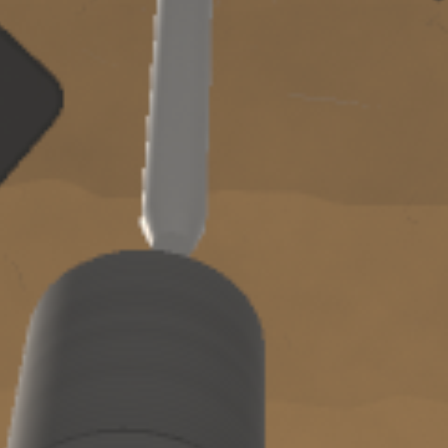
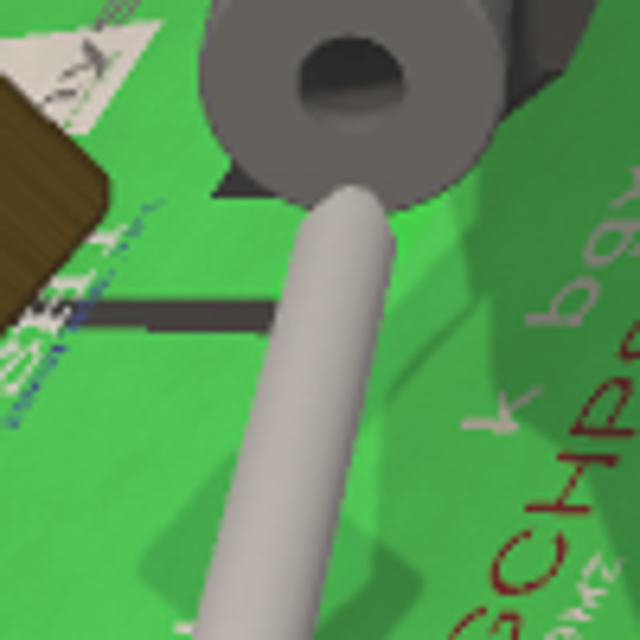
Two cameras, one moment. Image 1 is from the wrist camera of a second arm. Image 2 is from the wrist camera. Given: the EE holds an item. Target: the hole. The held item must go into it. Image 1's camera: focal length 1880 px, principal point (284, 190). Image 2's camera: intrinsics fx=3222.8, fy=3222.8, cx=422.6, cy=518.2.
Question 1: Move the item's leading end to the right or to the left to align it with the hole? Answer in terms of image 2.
Left

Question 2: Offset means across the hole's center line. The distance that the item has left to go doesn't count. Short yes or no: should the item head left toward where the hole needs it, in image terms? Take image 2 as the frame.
Yes

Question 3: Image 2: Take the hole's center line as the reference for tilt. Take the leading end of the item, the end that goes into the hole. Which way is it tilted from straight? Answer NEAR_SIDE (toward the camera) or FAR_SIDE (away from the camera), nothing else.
NEAR_SIDE

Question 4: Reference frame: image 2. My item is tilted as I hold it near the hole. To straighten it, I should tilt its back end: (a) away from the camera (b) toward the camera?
b

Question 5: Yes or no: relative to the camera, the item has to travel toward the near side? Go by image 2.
Yes

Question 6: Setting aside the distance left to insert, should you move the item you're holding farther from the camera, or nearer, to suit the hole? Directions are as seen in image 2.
Nearer
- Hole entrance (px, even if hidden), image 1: (146, 344)
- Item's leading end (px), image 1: (172, 247)
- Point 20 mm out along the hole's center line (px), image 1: (160, 192)
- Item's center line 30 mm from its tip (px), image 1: (182, 39)
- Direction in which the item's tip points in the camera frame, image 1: [0.02, 0.60, -0.80]
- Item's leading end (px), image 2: (354, 212)
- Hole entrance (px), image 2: (351, 85)
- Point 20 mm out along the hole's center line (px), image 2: (323, 274)
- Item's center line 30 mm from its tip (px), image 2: (267, 574)
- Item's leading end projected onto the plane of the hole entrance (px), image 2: (369, 99)
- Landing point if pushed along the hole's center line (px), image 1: (164, 346)
